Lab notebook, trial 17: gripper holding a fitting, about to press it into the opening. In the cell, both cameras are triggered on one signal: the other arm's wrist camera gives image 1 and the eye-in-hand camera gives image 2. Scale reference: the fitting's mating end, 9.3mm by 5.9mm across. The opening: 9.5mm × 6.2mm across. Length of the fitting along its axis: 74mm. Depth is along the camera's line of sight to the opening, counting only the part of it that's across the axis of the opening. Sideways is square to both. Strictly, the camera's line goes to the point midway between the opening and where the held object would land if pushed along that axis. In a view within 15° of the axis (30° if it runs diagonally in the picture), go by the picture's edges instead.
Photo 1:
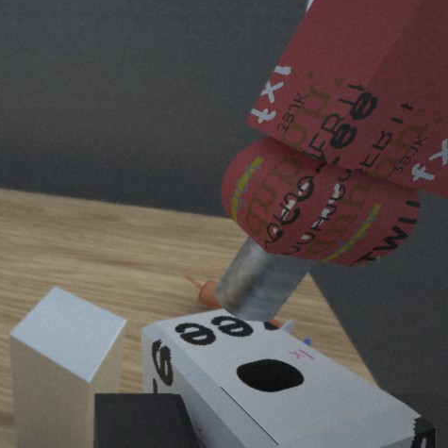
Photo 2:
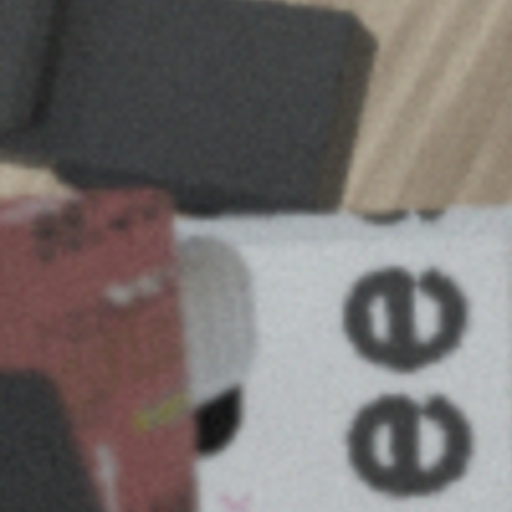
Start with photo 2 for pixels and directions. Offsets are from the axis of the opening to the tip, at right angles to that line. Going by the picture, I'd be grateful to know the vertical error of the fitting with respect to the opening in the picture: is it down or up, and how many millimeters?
Up, 3.4 mm

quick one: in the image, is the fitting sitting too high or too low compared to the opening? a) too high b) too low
a

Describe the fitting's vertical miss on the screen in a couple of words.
Too far up

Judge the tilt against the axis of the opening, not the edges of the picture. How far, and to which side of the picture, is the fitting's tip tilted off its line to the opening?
23° to the right

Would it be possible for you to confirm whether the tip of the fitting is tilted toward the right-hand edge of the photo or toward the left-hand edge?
It is tilted toward the right-hand edge.

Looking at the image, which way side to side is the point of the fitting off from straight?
Right

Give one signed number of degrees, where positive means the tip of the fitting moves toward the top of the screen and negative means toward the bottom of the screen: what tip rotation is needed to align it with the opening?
-15

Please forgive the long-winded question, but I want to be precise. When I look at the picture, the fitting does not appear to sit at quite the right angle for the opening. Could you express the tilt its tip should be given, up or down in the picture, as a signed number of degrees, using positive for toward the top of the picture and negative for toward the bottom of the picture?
-15°

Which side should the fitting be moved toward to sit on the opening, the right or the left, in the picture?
left

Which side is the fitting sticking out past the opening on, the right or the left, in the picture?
right

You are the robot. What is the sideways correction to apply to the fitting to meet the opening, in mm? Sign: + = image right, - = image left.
-1.2 mm
